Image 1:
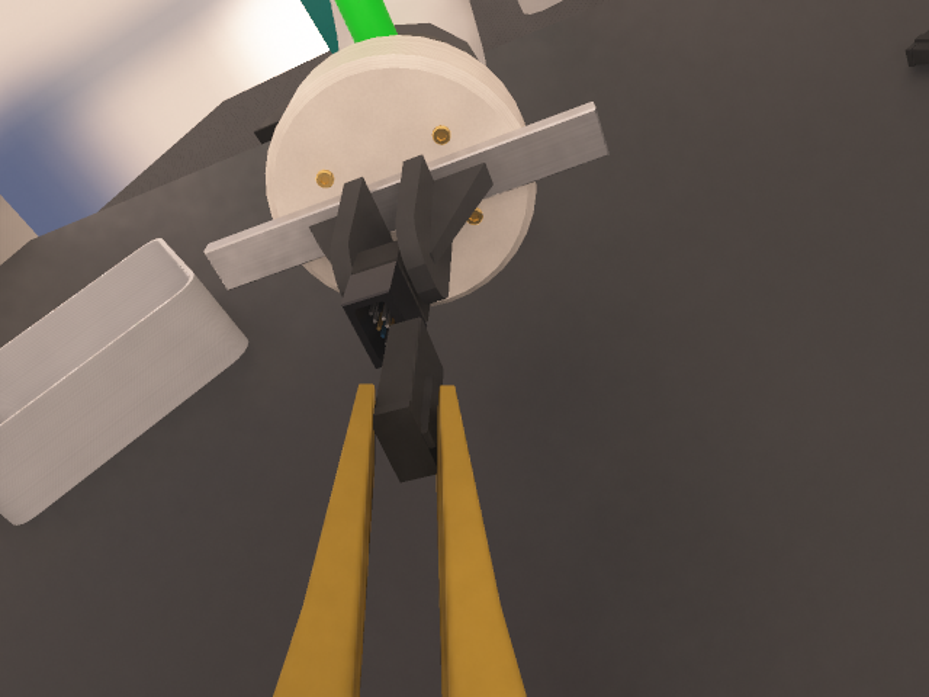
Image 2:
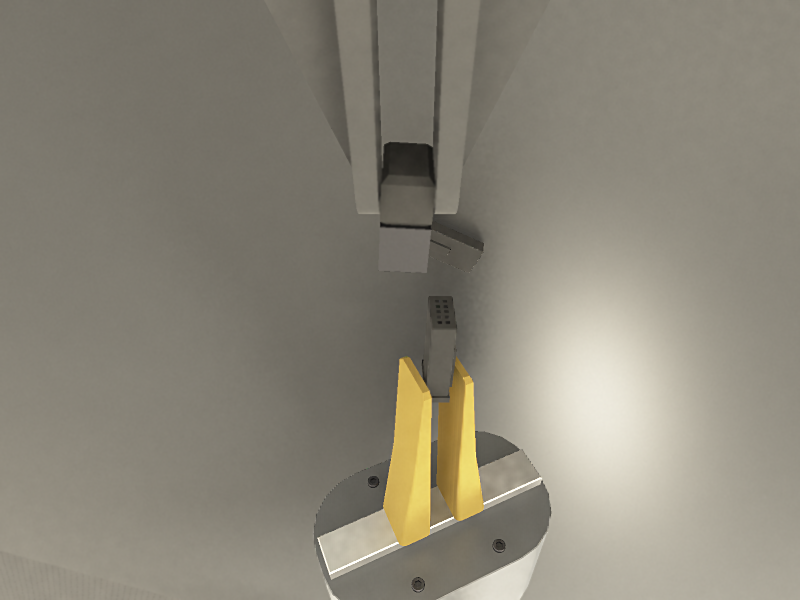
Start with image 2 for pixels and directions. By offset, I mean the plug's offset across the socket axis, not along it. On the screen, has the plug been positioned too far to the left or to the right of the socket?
It has been positioned too far to the right.
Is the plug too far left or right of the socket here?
right
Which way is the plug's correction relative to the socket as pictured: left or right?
Left
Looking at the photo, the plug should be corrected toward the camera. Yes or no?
No
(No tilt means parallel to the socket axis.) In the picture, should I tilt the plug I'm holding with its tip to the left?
No
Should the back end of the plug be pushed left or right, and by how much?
Left, 2°
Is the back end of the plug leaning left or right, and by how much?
Right, 2°
